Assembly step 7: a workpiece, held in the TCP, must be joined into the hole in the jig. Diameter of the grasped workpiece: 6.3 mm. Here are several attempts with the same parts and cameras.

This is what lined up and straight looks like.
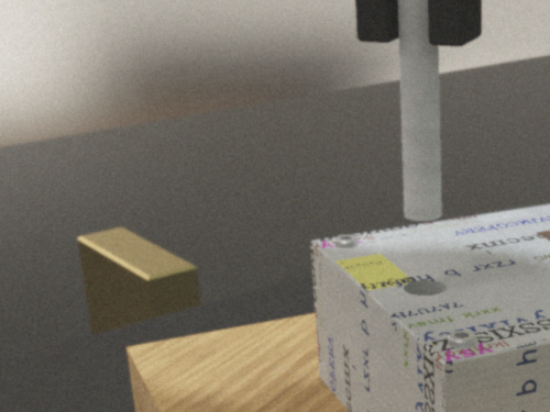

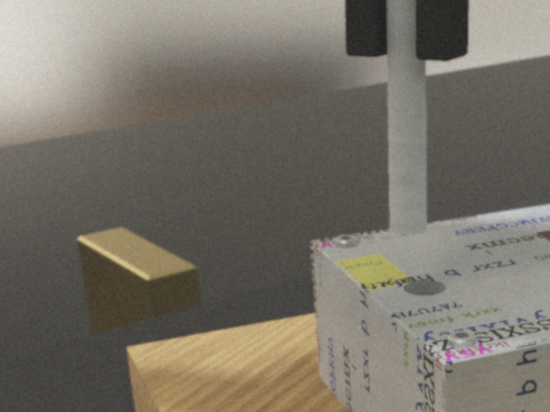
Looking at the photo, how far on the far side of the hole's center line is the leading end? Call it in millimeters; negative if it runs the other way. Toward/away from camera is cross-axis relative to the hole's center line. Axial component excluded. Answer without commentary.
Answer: 2

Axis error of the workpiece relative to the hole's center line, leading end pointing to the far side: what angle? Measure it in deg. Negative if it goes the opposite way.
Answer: -3

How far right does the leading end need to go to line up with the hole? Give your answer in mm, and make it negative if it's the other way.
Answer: 3

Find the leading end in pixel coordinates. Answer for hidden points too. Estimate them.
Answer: (408, 229)

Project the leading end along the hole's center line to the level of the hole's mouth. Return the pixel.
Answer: (410, 284)

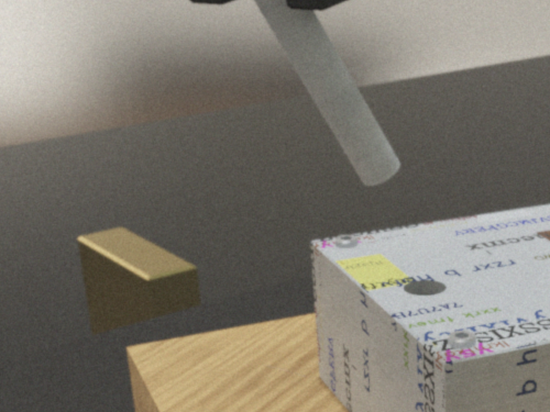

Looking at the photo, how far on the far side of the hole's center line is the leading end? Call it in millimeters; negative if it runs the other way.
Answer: -19

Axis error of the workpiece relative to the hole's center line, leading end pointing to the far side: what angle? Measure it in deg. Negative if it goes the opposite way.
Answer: 14

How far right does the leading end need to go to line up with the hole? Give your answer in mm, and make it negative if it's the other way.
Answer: 7

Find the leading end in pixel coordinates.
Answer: (381, 172)

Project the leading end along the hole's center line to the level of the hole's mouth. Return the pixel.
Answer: (387, 331)

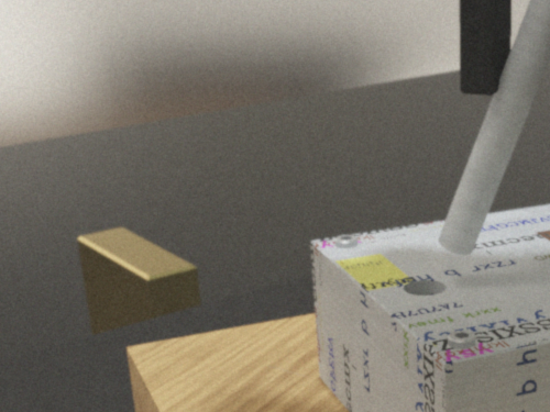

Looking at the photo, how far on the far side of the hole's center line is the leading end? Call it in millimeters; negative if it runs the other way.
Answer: 1

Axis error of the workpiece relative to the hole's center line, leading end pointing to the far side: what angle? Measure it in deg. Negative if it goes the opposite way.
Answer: 7

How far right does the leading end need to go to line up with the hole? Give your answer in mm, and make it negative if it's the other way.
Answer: -5

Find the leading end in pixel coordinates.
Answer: (455, 245)

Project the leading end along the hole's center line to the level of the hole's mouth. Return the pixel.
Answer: (455, 284)

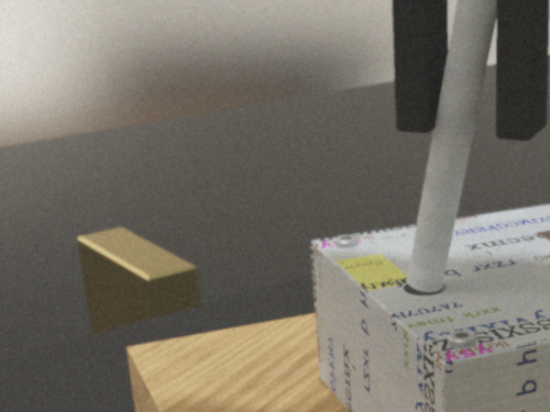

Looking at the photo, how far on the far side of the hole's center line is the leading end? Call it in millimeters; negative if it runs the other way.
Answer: 0

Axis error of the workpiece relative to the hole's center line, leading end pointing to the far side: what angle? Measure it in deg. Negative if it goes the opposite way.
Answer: 11

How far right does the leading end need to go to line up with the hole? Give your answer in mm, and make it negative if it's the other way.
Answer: 0

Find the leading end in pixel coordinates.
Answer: (424, 282)

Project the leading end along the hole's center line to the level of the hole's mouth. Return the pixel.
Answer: (424, 287)

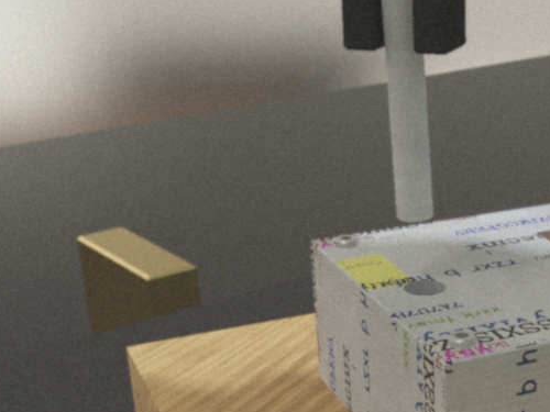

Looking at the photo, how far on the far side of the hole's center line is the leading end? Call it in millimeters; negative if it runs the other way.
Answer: 6

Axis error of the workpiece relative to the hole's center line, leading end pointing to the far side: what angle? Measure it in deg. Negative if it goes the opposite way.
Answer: 5

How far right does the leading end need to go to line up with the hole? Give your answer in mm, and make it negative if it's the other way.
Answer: 1

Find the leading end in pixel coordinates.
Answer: (415, 214)

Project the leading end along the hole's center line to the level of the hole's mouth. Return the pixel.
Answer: (416, 276)

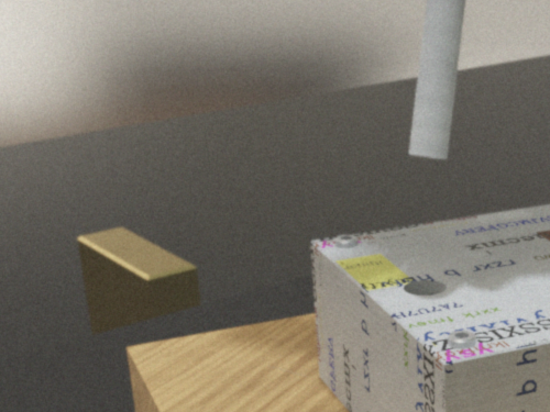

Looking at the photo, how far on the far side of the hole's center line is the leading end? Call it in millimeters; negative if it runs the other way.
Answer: -1

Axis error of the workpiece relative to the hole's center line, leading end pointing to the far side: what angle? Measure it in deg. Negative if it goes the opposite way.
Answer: -17

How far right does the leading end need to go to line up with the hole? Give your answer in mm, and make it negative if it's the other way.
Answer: -1

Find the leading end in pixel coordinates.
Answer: (427, 156)

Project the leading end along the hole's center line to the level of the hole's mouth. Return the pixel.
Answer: (430, 290)

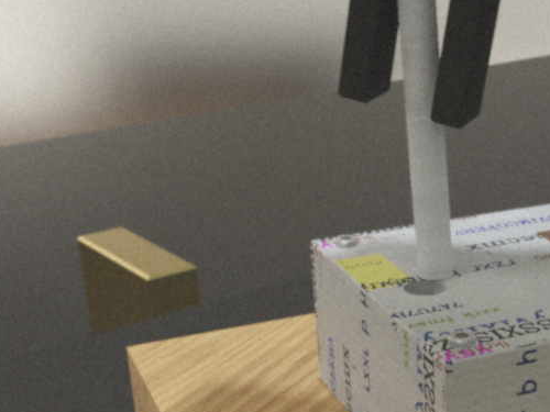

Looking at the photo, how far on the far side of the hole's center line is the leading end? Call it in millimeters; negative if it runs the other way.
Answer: 6

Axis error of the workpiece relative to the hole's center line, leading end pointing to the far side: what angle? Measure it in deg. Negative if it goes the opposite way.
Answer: -1

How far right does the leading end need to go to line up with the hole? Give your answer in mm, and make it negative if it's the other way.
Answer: -2

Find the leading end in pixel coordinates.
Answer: (435, 273)

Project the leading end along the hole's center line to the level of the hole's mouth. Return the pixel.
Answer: (435, 275)
